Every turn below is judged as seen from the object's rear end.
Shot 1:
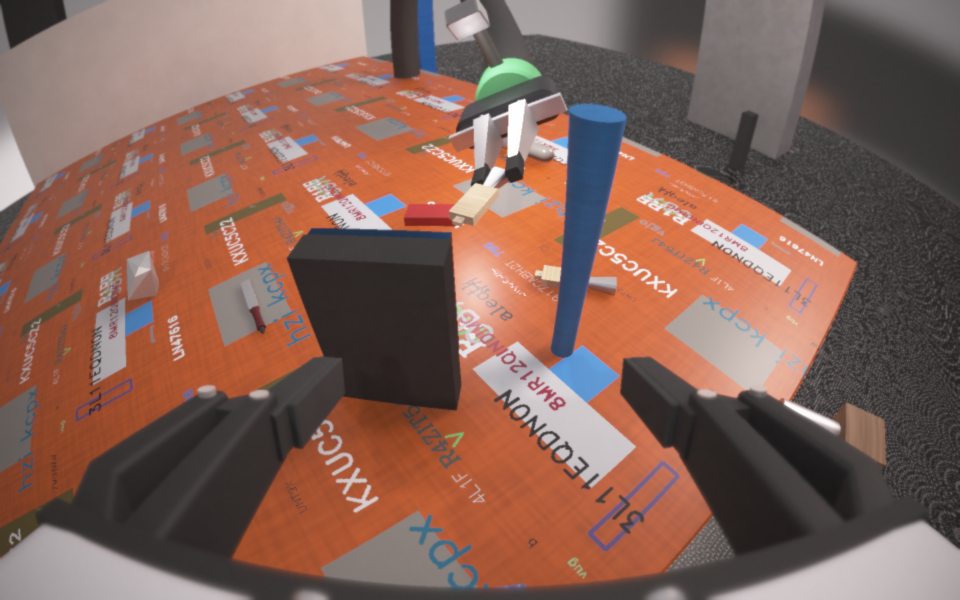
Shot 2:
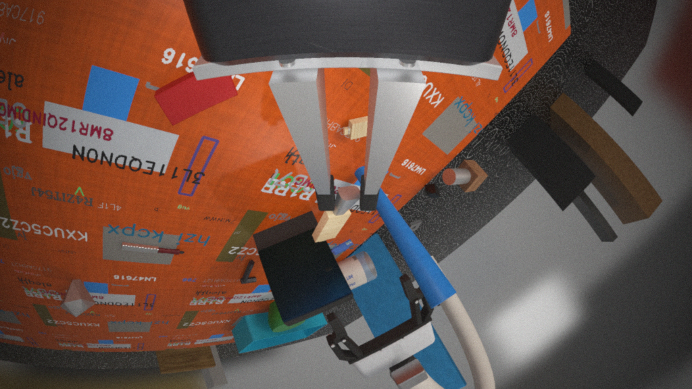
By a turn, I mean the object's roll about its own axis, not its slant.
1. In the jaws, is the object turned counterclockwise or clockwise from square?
counterclockwise
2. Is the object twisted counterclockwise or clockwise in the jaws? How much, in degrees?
25 deg counterclockwise
